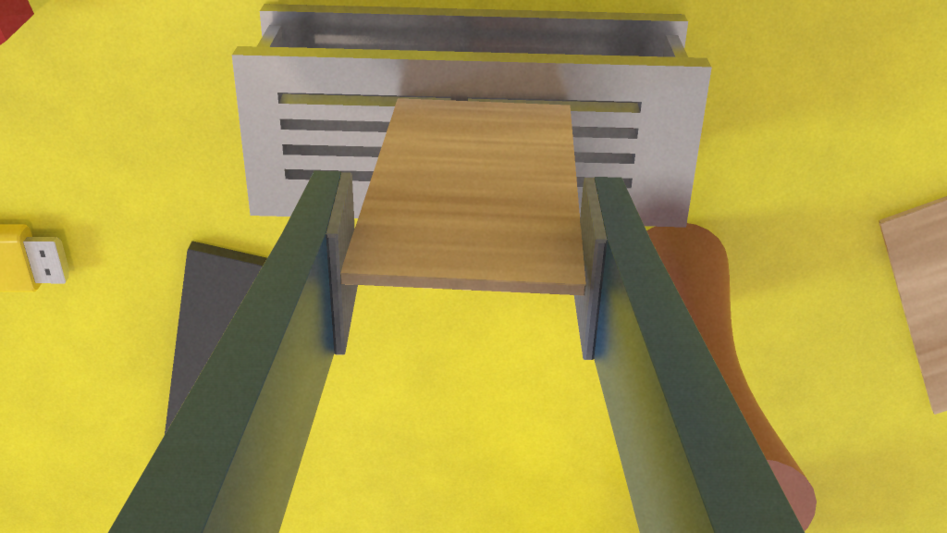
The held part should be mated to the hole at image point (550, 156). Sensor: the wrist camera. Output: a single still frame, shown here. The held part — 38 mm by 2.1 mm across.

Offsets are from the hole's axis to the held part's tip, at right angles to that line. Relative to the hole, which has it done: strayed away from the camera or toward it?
toward
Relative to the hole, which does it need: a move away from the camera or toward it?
away
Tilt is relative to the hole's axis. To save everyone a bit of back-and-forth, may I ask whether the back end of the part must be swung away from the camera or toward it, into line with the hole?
Away
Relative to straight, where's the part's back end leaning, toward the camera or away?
It's leaning toward the camera.
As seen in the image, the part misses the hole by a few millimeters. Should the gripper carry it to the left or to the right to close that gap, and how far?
To the right, 14.5 mm
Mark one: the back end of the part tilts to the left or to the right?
left
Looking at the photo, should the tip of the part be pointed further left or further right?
It should be pointed further left.
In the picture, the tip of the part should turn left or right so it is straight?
left
